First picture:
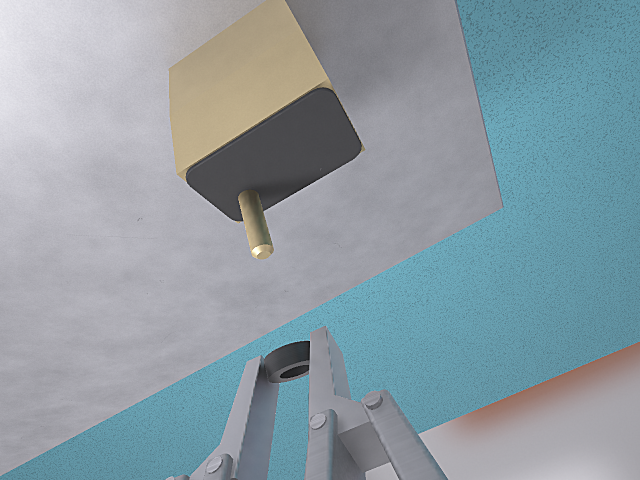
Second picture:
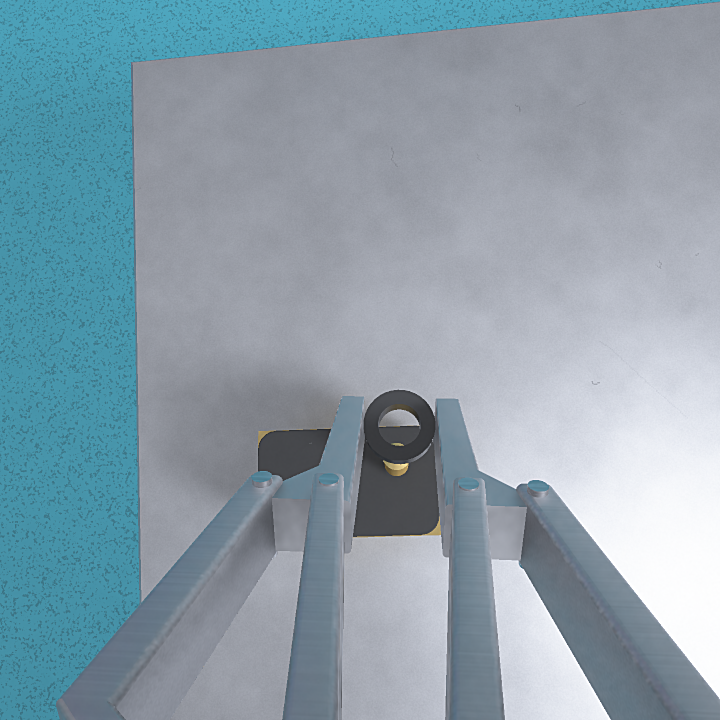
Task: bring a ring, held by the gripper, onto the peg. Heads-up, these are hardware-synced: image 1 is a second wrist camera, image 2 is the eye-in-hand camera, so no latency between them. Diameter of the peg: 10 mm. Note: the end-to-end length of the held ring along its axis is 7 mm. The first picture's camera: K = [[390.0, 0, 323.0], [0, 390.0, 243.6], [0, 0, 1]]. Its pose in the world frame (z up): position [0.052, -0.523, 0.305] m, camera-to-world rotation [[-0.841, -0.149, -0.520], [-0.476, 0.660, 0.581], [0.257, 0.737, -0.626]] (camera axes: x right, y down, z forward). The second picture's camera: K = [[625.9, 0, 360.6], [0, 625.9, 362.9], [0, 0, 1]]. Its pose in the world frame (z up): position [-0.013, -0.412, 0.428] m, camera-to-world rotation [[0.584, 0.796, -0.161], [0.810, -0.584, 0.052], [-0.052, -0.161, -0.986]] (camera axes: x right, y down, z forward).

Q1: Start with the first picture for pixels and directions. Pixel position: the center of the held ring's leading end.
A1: (290, 352)
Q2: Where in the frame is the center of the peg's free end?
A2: (263, 255)
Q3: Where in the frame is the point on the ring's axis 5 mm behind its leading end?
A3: (294, 365)
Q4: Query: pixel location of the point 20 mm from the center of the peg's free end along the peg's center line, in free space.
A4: (273, 294)
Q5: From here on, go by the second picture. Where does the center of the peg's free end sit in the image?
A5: (396, 455)
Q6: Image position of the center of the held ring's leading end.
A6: (399, 429)
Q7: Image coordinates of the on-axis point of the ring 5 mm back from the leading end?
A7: (399, 426)
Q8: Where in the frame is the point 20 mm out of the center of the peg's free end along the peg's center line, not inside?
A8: (396, 449)
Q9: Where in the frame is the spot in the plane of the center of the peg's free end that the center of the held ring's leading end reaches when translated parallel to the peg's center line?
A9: (398, 446)
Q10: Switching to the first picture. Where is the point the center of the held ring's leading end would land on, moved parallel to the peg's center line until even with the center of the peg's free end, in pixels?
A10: (266, 259)
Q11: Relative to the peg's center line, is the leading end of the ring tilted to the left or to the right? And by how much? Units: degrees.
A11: 1.2° left
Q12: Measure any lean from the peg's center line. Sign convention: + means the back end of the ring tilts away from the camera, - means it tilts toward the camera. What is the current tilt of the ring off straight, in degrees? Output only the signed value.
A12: +3.0
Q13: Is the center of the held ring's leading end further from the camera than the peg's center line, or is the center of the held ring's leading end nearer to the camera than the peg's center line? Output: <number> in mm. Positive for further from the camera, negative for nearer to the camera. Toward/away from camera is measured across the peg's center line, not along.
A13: 3.5
